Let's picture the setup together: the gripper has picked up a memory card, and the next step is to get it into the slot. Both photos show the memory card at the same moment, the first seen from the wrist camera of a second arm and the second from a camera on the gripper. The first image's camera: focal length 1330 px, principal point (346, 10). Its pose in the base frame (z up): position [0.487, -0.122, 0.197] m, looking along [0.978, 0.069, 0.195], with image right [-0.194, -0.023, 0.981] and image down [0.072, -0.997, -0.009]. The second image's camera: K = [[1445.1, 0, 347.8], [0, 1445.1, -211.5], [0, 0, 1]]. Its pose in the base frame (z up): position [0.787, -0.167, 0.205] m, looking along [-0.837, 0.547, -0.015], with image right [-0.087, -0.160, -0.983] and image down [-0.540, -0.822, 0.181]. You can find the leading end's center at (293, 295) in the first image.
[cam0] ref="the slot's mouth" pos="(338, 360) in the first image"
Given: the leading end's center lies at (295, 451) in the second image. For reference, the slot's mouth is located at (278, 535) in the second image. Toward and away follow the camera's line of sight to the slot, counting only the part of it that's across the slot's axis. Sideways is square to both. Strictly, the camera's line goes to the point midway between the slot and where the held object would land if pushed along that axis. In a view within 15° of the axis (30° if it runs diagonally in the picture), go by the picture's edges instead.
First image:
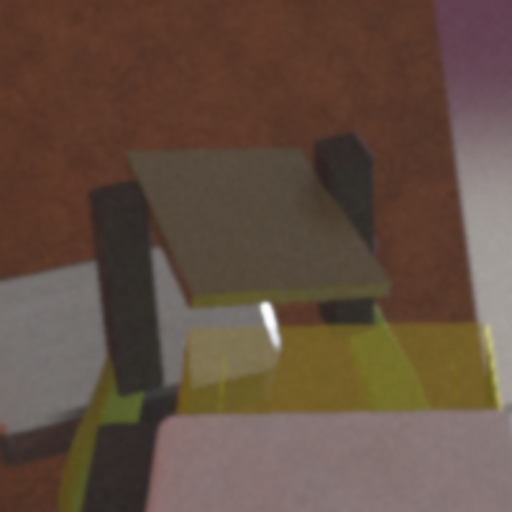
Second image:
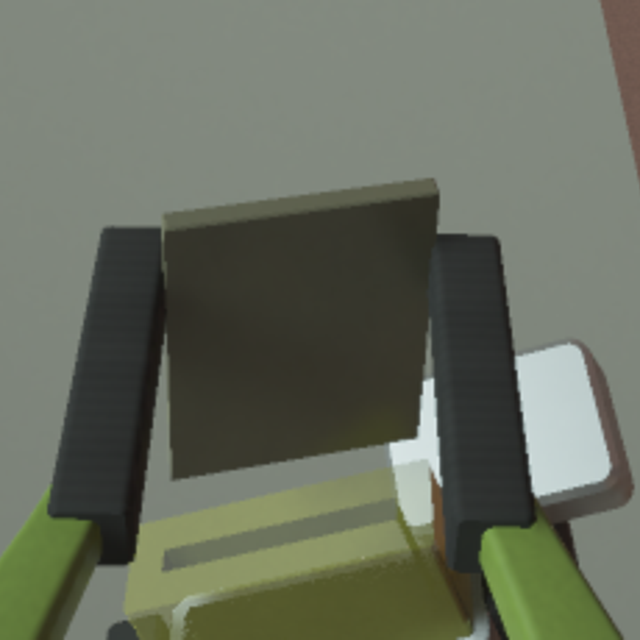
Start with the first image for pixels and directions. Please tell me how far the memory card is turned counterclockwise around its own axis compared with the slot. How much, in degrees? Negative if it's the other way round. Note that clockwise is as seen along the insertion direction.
12
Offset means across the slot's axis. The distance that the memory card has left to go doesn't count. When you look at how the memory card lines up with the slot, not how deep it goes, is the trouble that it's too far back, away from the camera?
No
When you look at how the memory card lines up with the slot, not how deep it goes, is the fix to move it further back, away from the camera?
Yes
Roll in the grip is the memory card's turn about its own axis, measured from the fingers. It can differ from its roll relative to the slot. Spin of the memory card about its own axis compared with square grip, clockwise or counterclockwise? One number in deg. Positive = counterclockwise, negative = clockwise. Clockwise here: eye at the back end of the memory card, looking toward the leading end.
12
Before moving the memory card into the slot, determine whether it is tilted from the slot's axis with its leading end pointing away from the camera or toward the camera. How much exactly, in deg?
toward, 3 degrees
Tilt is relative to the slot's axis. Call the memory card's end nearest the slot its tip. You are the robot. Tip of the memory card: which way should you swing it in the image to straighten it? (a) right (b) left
b
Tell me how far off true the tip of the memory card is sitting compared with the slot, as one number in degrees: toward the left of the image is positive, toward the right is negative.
-20°
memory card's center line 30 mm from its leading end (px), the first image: (217, 163)
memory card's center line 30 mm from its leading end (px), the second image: (302, 219)
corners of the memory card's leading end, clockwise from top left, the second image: (168, 463), (412, 421), (418, 439), (171, 482)
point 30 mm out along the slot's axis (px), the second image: (166, 320)
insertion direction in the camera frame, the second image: [0.32, 0.85, 0.41]
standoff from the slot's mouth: 9.2 mm
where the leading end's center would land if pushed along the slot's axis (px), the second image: (325, 513)
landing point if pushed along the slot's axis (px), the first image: (291, 352)
